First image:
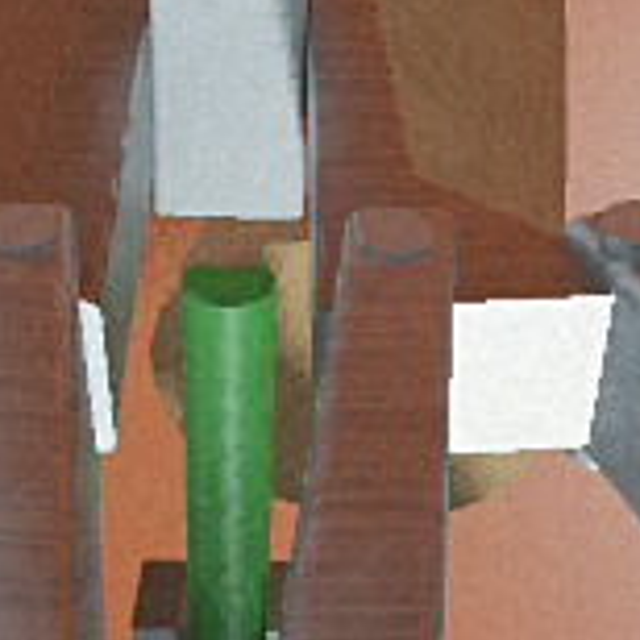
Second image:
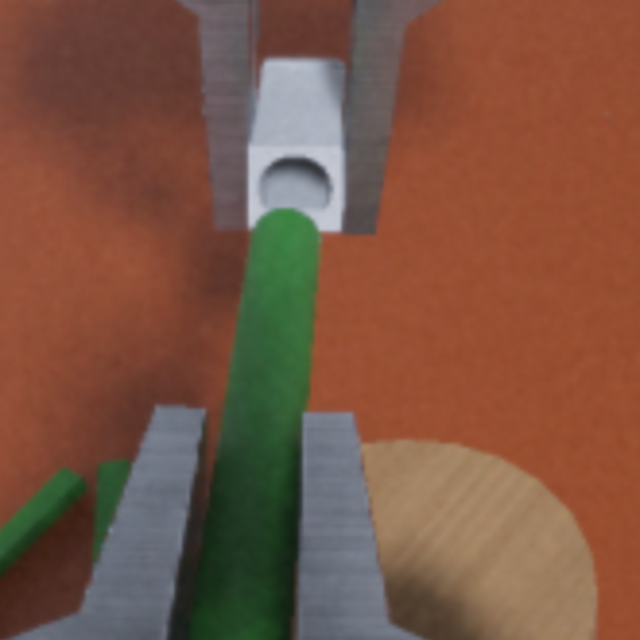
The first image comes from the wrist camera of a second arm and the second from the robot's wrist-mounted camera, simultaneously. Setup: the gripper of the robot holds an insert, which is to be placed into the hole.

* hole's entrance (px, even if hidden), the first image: (233, 182)
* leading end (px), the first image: (228, 278)
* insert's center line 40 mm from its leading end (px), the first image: (228, 569)
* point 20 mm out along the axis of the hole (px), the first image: (235, 362)
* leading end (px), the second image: (286, 237)
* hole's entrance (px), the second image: (295, 189)
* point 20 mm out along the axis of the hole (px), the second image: (288, 260)
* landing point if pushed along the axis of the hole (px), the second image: (290, 198)
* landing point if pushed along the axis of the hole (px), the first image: (226, 175)
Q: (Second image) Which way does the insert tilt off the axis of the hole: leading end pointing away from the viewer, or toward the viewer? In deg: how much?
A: toward, 2.3 degrees
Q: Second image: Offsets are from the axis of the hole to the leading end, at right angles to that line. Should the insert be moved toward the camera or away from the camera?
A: toward the camera
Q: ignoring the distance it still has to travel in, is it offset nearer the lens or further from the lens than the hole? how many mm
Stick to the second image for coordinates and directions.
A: further from the lens, 1.5 mm
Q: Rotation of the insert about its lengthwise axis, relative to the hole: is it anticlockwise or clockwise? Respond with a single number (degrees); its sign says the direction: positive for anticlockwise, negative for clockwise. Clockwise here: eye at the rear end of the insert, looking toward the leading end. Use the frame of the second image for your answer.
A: -1.1
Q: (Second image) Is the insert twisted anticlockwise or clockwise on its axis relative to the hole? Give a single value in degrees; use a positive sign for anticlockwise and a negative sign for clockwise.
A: -1.1
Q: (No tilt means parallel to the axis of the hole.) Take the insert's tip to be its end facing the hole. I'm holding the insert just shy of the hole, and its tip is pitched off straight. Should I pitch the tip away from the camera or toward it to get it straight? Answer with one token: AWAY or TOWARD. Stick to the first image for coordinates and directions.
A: AWAY
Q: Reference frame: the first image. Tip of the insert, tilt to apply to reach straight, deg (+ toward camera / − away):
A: -2.3°
